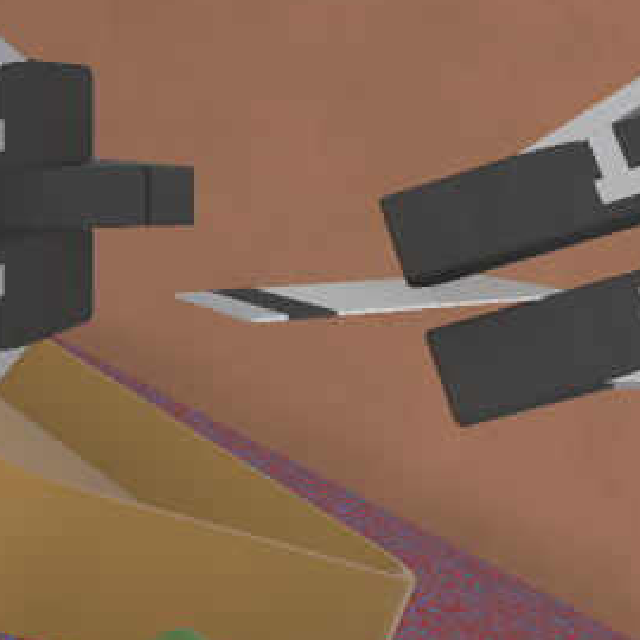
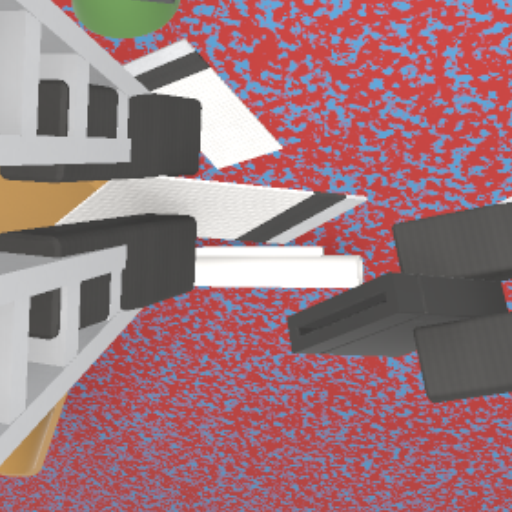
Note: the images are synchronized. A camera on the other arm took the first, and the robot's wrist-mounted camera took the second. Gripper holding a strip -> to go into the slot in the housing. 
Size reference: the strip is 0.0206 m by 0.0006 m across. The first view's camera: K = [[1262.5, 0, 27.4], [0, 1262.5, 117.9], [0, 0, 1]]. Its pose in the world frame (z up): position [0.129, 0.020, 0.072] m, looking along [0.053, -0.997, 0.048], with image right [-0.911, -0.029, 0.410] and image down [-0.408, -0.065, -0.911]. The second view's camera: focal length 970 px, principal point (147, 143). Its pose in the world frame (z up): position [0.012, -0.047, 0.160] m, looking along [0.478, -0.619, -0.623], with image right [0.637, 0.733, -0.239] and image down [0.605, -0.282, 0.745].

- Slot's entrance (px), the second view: (338, 314)
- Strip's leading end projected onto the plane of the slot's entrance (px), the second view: (349, 224)
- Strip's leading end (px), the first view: (211, 307)
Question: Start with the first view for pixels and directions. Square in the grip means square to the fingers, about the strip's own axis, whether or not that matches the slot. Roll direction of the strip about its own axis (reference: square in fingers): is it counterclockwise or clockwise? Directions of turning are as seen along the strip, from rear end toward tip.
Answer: Counterclockwise
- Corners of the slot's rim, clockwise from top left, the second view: (297, 327), (383, 291), (385, 300), (298, 336)
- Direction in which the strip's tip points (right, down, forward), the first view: [-0.96, 0.03, -0.28]
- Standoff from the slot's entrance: 5.3 mm
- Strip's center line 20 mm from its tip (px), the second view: (216, 212)
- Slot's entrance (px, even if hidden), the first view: (147, 189)
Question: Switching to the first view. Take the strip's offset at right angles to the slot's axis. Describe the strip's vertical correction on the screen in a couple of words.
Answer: Move it up
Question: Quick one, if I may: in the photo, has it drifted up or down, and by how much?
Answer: Down, 13.6 mm
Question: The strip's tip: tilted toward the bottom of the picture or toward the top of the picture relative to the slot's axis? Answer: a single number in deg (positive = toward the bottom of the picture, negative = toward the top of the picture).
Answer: +1
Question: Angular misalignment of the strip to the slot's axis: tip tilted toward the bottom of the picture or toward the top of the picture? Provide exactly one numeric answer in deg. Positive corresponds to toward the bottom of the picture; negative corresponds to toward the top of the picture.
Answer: +1
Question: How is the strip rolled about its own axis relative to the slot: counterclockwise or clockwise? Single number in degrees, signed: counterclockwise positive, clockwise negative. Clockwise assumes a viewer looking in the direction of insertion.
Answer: 0
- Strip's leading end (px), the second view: (323, 221)
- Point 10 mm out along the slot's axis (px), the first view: (226, 188)
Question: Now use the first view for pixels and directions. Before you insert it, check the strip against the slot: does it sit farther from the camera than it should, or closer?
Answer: Closer
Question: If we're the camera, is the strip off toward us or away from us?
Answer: toward us
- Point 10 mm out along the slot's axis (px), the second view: (288, 311)
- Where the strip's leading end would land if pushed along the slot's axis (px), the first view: (168, 309)
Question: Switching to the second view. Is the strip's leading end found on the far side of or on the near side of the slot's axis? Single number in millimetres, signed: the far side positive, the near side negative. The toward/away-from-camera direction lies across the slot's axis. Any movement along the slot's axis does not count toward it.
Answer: -1.1
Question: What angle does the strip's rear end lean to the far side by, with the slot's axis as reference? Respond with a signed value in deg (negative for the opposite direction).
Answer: -1
